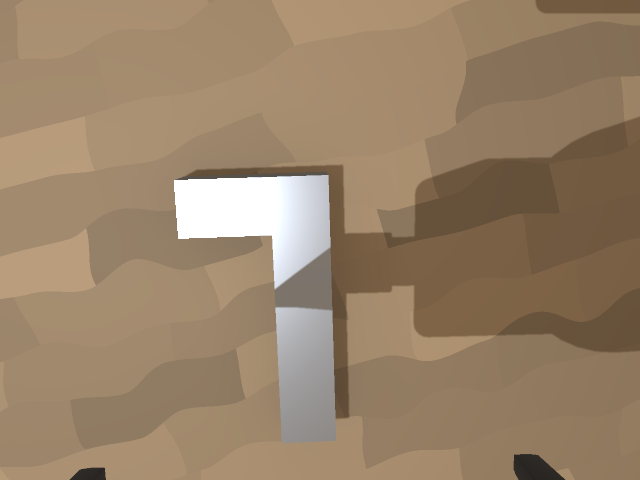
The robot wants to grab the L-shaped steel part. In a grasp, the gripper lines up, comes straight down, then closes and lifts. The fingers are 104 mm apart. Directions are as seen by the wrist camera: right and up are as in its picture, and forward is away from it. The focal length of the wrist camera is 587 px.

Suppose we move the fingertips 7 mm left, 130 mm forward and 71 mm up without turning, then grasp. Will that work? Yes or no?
No

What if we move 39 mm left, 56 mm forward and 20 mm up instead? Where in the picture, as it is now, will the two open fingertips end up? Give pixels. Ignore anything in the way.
[50, 353] and [349, 345]

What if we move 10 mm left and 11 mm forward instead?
[83, 458] and [464, 446]

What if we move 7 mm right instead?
[132, 475] and [539, 462]

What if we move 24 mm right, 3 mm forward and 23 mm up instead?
[204, 379] and [602, 368]

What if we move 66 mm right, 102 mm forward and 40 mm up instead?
[347, 286] and [588, 280]
